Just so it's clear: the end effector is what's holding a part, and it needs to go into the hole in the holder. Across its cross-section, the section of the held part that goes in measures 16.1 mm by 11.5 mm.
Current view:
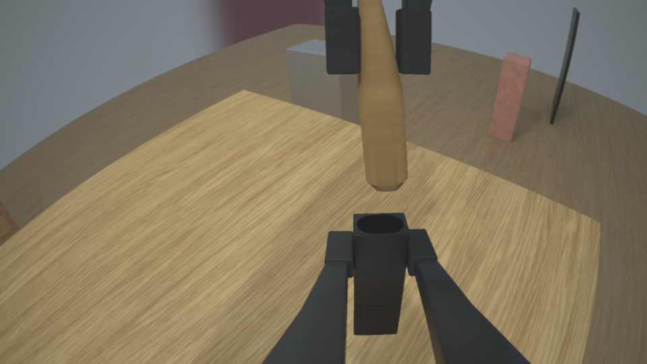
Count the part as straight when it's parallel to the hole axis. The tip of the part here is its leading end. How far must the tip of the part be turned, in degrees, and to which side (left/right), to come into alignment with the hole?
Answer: 4 degrees, left
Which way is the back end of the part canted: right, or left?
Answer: It's canted left.
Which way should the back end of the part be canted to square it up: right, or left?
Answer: It should be canted right.
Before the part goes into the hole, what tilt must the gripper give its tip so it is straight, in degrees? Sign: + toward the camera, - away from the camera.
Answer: +2°
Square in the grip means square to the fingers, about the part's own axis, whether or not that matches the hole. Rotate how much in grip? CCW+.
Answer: +9°
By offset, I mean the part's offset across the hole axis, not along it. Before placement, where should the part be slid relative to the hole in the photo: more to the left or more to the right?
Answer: It should be slid more to the left.
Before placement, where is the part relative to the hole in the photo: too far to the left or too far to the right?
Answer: It's too far to the right.
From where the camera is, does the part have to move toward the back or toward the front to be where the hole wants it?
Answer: front
